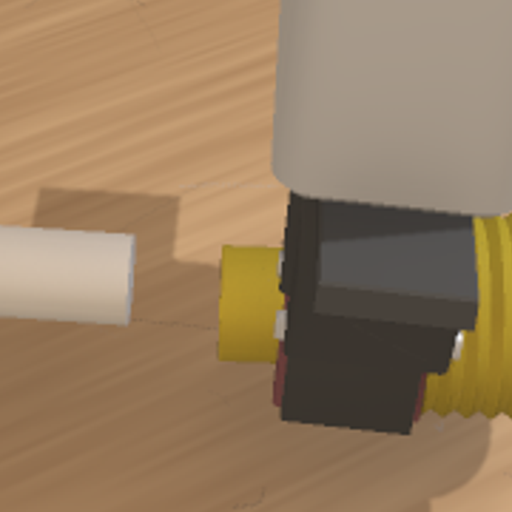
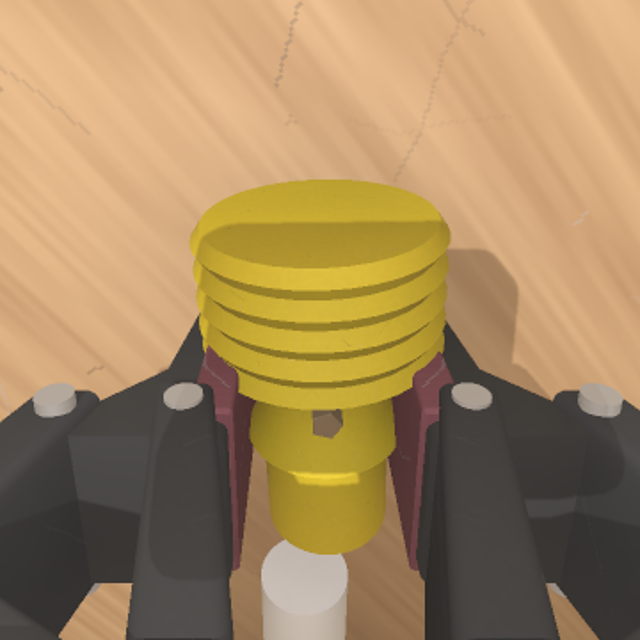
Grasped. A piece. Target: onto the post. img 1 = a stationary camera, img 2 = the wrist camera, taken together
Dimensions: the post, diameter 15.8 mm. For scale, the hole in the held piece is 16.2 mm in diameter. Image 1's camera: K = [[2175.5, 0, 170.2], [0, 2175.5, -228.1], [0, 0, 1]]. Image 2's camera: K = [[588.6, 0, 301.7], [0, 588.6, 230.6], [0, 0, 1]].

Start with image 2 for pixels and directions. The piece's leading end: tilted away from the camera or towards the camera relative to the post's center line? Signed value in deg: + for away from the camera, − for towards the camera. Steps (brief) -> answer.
If it were straight, the piece would be seen about 43° from end-on
It's seen about 42° from end-on
Its back end leans 43 - 42 = 1° towards the camera, so its leading end points away from the camera
Answer: +1
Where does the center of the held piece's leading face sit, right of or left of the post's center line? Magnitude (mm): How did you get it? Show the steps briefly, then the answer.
Leading end at (327, 504), post at (304, 572)
Gap along the axis ≈ 16.1 mm
Pushed straight on, it lands at (326, 570)
Its miss has a component of 21.5 px right
Scale that way ≈ 5.48 px/mm
Offset = 21.5 / 5.48 = 3.9 mm
Answer: 3.9 mm right
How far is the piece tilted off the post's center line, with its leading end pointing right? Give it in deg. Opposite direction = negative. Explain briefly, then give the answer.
Leading end at (327, 504)
50 mm back along its center line: (319, 239)
If it were straight, that would be at (333, 238)
The difference has a component of 14.0 px left
At about 7.14 px/mm, that's 14.0 / 7.14 = 2.0 mm
Its back end leans asin(2.0 / 50) = 2° that way, so its leading end points right
Answer: +2
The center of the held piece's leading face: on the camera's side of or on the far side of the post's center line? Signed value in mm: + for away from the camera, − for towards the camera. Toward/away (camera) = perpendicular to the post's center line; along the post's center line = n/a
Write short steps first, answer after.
Image 2: leading end at (327, 504), post at (304, 572)
Image 1: leading end at (219, 302), post at (130, 279)
Let g be the gap along the axis, d the offset away from image 2's camera, and s the offset to the right in image 2
s ≈ 3.9 mm
In image 2 it looks 10.1 mm out along the axis: 0.61 g + 0.79 d - 0.02 s = 10.1
In image 1 it looks 15.9 mm out along the axis: 1.0 g + 0.04 d - 0.05 s = 15.9
Solving: g = 16.1 mm, d = 0.5 mm
Answer: +0.5
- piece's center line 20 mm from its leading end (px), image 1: (333, 307)
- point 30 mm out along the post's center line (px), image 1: (299, 291)
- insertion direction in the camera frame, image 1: [-1.00, -0.06, 0.06]
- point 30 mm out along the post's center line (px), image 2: (304, 443)
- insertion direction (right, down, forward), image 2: [0.00, 0.92, 0.38]
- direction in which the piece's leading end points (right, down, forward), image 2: [0.04, 0.92, 0.38]
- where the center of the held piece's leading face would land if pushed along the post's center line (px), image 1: (128, 296)
